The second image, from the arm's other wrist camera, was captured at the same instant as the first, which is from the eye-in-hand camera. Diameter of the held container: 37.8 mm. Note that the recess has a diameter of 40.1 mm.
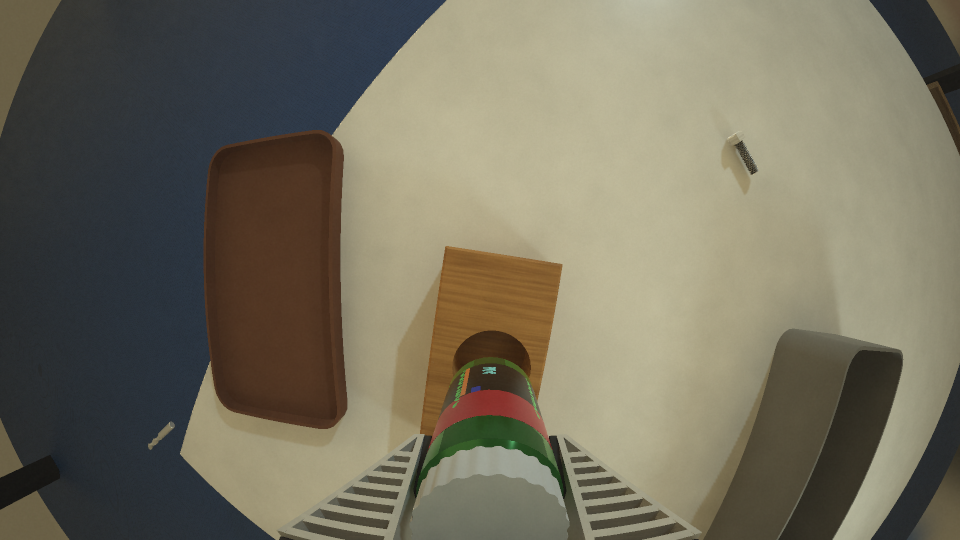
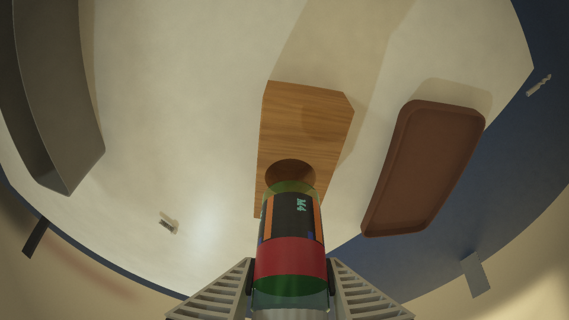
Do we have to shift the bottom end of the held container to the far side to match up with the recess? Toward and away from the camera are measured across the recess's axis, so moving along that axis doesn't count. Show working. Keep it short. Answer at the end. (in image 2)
Image 2: leading end at (290, 198), recess at (290, 179)
Image 1: leading end at (490, 396), recess at (491, 368)
Let g be the gap along the axis, d the offset away from image 2's camera, and s the offset to the right in image 2
s ≈ 0.4 mm
In image 2 it looks 13.2 mm out along the axis: 0.68 g + 0.73 d = 13.2
In image 1 it looks 12.4 mm out along the axis: 0.3 g - 0.95 d - 0.01 s = 12.4
Solving: g = 25.0 mm, d = -5.2 mm
Final answer: Yes
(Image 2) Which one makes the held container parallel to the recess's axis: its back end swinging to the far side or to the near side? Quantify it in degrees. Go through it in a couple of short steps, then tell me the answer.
If it were straight, the held container would be seen about 48° from end-on
It's seen about 48° from end-on
Its back end leans 48 - 48 = 0°
Final answer: 0°
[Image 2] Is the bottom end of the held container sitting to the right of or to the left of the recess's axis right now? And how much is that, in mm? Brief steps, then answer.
Leading end at (290, 198), recess at (290, 179)
Gap along the axis ≈ 24.8 mm
Pushed straight in, it lands at (290, 174)
Its miss has a component of 0.5 px right
Scale that way ≈ 1.3 px/mm
Offset = 0.5 / 1.3 = 0.4 mm
Final answer: Right, 0.4 mm
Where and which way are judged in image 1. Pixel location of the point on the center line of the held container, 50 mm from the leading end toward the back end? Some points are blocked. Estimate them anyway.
(490, 452)
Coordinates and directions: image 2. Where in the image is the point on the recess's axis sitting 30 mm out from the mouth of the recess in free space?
(290, 209)
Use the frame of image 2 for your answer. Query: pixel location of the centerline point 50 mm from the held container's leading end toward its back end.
(290, 267)
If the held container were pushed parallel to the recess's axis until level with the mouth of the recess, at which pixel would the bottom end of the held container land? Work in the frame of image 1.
(490, 378)
